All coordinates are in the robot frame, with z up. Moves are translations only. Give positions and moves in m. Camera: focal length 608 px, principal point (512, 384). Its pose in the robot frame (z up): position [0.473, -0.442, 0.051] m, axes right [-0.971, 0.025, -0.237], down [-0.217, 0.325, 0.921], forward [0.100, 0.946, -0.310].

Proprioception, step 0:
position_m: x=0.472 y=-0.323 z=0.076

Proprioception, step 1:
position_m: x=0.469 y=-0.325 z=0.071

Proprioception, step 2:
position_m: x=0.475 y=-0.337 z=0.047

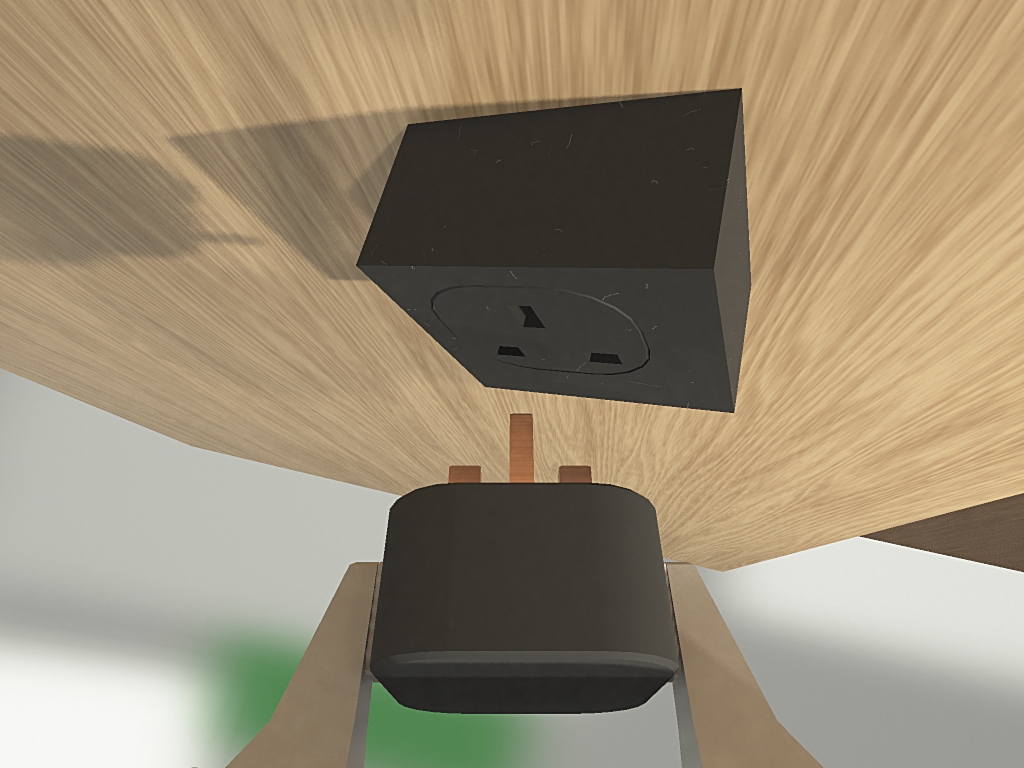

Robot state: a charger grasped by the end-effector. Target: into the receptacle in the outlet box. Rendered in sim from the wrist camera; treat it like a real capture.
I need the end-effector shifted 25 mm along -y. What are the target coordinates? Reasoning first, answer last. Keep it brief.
Now at x=0.475 y=-0.337 z=0.047
Move by x=0.000 y=-0.025 z=0.000
x: 0.475 + 0.000 = 0.475
y: -0.337 - 0.025 = -0.362
z: 0.047 + 0.000 = 0.047
Final answer: x=0.475 y=-0.362 z=0.047
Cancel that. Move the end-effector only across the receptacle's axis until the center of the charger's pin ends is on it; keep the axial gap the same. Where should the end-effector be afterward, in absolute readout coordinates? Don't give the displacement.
x=0.477 y=-0.338 z=0.047
